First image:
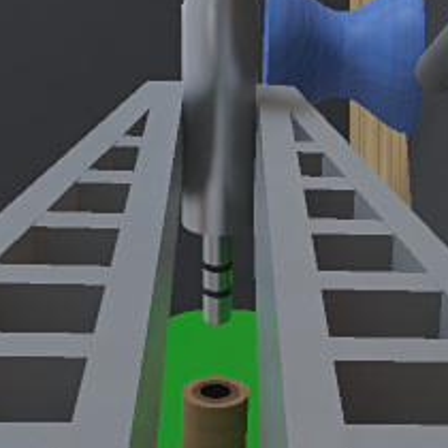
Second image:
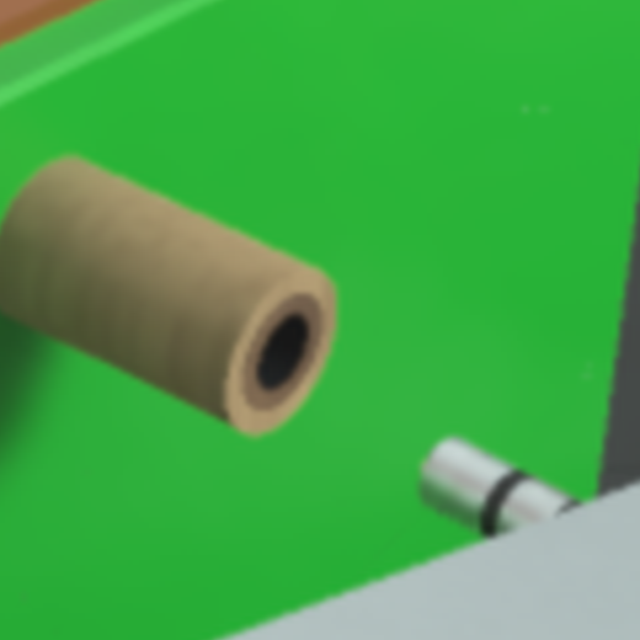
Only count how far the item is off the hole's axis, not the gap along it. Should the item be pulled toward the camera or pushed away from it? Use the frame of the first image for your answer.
pushed
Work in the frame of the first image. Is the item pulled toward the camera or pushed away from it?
pulled
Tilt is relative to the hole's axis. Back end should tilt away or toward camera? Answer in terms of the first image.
away
